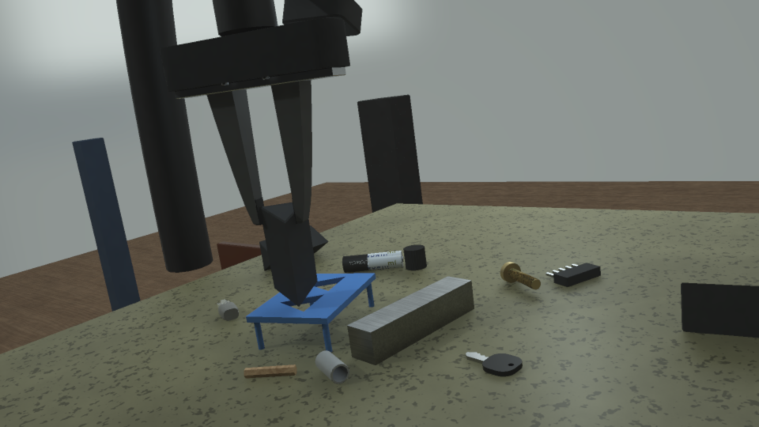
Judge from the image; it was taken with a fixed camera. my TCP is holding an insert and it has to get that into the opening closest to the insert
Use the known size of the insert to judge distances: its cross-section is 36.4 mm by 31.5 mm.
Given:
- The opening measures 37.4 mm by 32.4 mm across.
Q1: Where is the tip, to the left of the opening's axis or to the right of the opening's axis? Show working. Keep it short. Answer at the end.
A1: Tip at [297, 292], opening at [302, 302]
Gap along the axis ≈ 7.9 mm
Pushed straight in, it lands at [298, 301]
Its miss has a component of 3.7 px to the left
Scale that way ≈ 1.23 px/mm
Offset = 3.7 / 1.23 = 3.0 mm
=> Left
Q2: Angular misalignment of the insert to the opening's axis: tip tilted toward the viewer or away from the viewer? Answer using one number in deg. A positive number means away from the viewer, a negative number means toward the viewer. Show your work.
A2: If it were straight, the insert would be seen about 72° from end-on
It's seen about 55° from end-on
Its back end leans 72 - 55 = 17° toward the viewer, so its tip points away from the viewer
=> 17
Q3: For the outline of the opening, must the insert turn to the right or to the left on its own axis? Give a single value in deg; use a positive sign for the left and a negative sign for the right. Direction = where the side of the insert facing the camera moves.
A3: 0
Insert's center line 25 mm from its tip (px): [293, 267]
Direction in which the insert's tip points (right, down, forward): [0.07, 0.87, 0.48]
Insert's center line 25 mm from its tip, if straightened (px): [292, 264]
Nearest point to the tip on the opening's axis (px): [301, 293]
